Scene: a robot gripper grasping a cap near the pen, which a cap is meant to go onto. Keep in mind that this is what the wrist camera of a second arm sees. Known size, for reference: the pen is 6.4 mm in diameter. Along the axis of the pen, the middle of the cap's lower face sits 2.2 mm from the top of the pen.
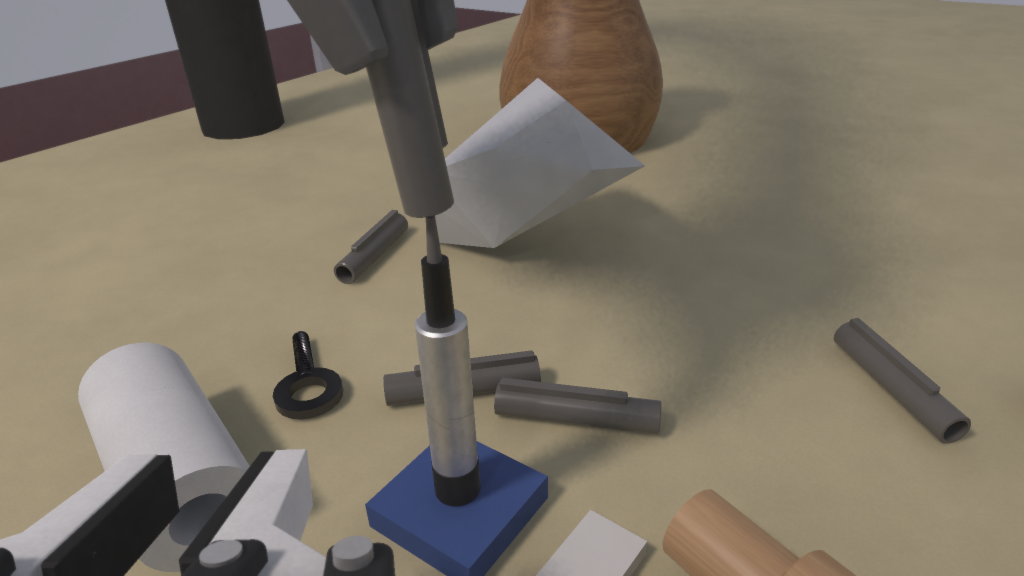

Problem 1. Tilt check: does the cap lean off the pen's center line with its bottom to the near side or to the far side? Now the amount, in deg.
Near side, 1°
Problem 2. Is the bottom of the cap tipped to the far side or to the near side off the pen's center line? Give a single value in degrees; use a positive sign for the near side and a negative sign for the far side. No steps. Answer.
1
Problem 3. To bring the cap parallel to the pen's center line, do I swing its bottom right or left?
Left
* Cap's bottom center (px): (429, 207)
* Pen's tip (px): (430, 216)
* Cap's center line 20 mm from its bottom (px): (405, 107)
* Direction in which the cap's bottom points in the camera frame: [0.16, 0.84, 0.51]
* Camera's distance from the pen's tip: 13.7 cm
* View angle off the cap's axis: 67°
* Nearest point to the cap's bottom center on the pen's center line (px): (429, 206)
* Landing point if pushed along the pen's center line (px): (430, 217)
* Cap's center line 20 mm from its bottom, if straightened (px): (419, 106)
